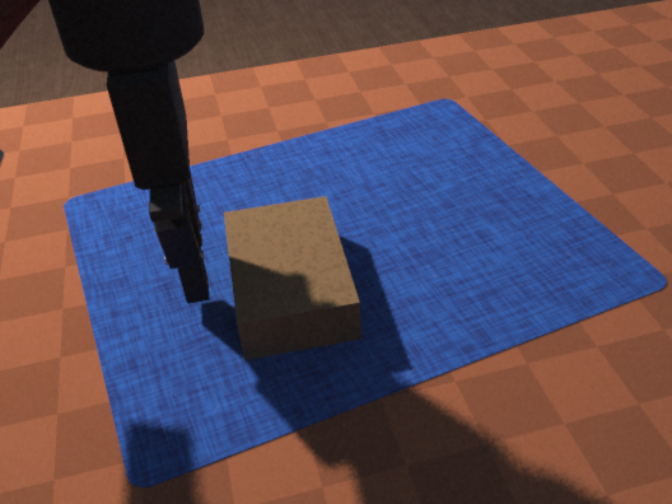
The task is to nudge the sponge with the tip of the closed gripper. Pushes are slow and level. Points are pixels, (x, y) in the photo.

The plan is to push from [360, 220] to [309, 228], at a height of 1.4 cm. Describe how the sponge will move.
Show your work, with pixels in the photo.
In the photo, it goes mostly left.
The center of mass is at [288, 271].
The push's line passes above the center of mass.
Pushing left, above the center of mass, turns it counterclockwise.
Answer: It slides, and turns counterclockwise by about 15° (seen from above).
